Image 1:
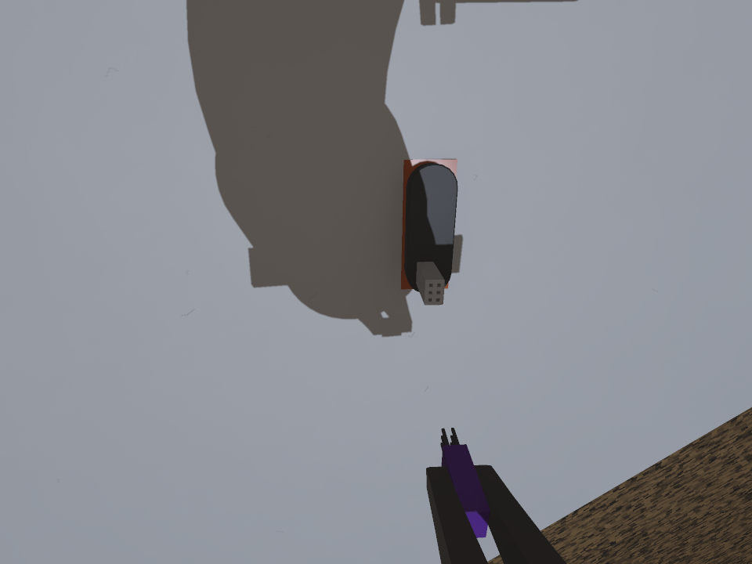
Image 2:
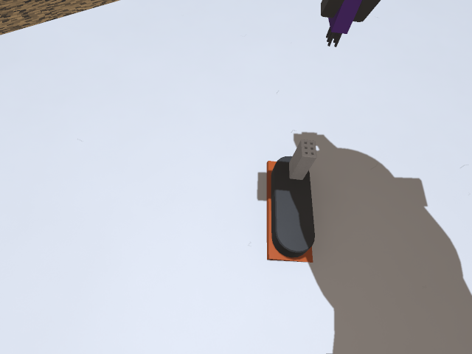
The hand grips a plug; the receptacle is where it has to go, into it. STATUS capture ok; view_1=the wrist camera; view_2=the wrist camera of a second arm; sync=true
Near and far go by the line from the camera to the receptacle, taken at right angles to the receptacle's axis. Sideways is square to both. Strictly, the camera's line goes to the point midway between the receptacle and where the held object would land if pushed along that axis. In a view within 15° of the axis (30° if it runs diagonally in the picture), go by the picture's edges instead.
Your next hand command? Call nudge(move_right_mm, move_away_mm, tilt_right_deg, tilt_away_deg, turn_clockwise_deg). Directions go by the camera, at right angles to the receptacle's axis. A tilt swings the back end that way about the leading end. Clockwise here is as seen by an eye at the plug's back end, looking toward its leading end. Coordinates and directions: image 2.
nudge(15.0, -36.7, 2, -1, 1)

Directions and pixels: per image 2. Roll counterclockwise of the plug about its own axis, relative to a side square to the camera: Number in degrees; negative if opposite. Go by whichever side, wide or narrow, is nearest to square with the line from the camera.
21
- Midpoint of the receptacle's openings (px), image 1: (434, 292)
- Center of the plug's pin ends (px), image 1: (447, 436)
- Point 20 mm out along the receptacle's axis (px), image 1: (444, 313)
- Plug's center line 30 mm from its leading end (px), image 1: (473, 522)
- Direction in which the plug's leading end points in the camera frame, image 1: [-0.05, -0.37, 0.93]
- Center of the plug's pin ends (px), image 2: (331, 41)
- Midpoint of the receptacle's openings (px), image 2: (309, 148)
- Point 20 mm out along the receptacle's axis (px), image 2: (322, 125)
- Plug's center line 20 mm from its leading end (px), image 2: (346, 3)
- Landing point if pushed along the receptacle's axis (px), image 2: (306, 97)
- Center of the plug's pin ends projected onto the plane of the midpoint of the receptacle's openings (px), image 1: (427, 369)
